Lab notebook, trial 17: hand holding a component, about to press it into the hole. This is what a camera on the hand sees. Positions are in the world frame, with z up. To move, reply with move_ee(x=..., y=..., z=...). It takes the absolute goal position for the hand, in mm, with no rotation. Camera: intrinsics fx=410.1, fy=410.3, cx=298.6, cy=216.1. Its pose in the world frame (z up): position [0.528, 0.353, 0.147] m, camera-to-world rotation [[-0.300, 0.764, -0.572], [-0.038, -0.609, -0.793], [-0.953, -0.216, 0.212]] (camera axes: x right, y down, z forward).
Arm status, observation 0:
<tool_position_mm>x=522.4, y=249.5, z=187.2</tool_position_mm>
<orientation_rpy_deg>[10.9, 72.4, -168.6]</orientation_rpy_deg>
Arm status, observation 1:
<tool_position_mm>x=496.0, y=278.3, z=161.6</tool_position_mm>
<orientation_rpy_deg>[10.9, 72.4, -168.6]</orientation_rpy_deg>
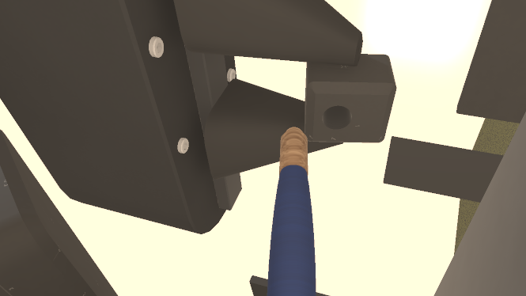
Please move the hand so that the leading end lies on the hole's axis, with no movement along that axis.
move_ee(x=492.4, y=279.7, z=150.0)

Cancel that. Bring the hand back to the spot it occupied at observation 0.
move_ee(x=522.4, y=249.5, z=187.2)
